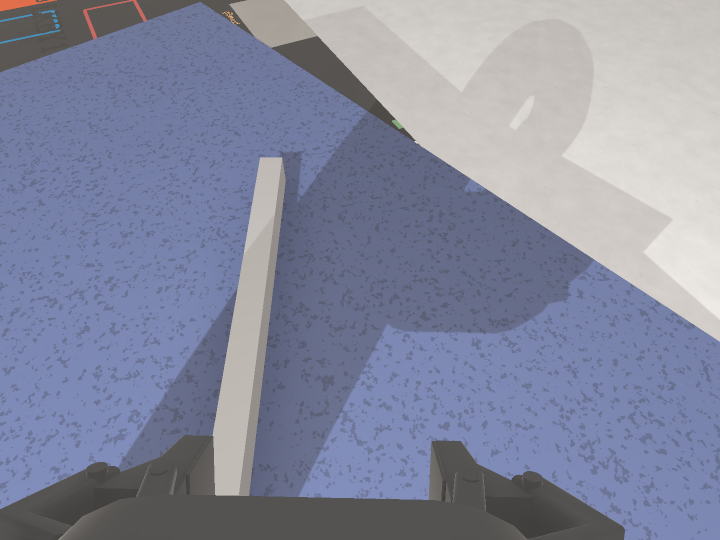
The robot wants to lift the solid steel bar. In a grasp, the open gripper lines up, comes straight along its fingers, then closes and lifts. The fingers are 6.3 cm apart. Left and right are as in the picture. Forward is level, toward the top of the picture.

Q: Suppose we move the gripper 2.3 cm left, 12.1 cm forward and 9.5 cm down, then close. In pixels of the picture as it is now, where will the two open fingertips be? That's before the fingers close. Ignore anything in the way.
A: (251, 298) and (354, 300)

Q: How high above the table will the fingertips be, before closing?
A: 1.0 cm

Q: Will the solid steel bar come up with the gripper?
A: No
